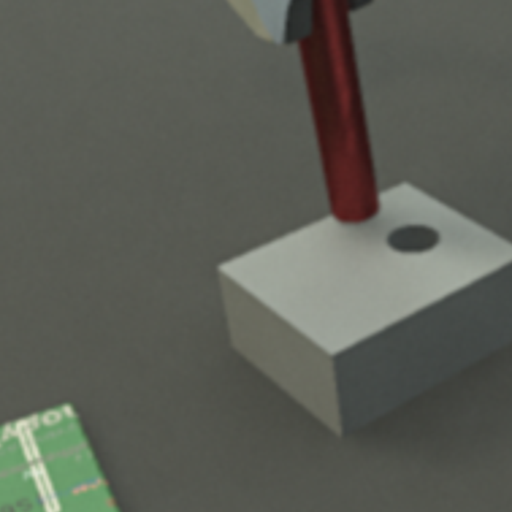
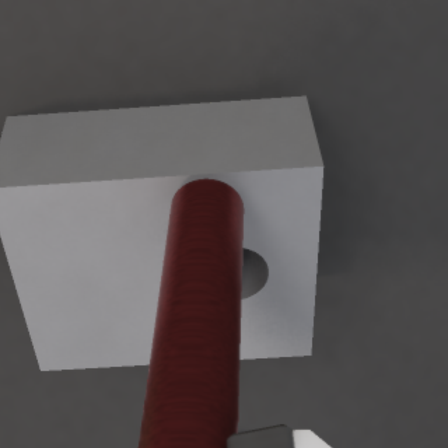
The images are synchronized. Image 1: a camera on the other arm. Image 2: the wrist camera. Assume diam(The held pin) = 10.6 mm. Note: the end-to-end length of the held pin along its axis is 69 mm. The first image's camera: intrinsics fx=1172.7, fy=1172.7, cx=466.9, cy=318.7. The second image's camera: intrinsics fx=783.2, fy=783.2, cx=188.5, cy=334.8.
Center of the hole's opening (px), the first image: [413, 238]
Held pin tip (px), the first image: [355, 209]
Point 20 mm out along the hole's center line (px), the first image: [407, 152]
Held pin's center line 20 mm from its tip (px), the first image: [341, 126]
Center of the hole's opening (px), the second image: [233, 274]
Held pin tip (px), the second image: [207, 209]
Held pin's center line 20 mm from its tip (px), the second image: [199, 305]
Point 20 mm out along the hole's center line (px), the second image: [242, 367]
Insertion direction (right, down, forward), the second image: [-0.02, -0.71, 0.70]
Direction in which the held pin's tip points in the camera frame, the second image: [0.07, -0.72, 0.70]
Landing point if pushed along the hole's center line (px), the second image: [206, 200]
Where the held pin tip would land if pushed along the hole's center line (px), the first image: [356, 218]

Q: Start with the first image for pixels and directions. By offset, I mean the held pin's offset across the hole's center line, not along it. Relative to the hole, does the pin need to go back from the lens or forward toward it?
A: Forward toward the lens, 9.9 mm.

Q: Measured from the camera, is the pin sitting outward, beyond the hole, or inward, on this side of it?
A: Outward

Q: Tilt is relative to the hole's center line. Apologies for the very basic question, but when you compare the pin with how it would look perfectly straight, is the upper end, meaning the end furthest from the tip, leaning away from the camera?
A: No

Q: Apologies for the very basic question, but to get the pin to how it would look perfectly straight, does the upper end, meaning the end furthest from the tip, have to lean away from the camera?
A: Yes

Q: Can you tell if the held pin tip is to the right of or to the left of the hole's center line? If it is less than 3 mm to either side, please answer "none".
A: Left

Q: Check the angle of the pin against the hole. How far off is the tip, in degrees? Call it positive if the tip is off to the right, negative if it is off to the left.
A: +3.7°

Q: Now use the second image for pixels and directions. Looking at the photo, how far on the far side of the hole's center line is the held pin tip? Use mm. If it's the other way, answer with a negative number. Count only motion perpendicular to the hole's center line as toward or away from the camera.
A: -14.7

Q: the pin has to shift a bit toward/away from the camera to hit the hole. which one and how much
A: away, 14.7 mm
